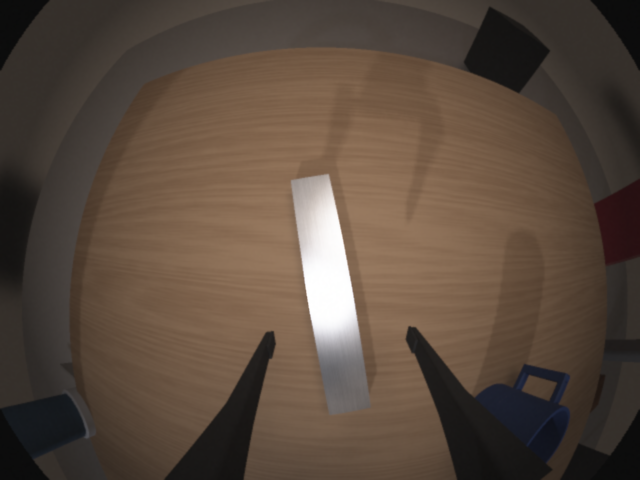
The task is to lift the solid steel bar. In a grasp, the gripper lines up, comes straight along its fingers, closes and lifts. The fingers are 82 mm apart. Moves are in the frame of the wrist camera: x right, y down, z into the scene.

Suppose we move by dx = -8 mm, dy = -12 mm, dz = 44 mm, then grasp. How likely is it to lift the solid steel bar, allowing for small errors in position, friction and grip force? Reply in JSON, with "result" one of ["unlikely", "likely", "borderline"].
{"result": "borderline"}

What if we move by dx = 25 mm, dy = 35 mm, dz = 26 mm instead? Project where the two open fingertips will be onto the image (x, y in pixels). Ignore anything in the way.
(316, 364) and (418, 356)

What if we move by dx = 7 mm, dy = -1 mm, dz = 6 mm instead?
(286, 332) and (412, 327)

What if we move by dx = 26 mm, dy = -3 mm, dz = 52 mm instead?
(318, 309) and (413, 304)
